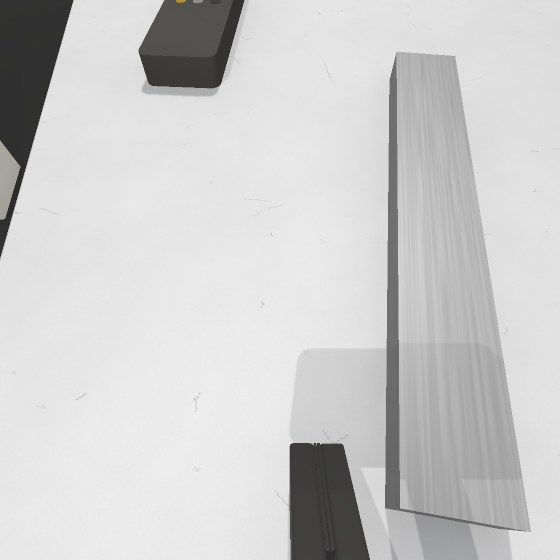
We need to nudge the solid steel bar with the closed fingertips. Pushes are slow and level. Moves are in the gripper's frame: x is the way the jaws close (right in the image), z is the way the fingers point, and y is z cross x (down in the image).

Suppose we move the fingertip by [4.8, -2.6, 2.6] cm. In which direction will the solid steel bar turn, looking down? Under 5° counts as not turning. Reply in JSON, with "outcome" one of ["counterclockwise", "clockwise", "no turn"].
{"outcome": "counterclockwise"}

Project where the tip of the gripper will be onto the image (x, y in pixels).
[446, 354]

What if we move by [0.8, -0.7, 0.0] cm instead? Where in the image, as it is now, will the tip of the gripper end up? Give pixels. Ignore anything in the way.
[344, 448]

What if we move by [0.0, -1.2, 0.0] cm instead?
[316, 434]

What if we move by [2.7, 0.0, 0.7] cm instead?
[397, 453]
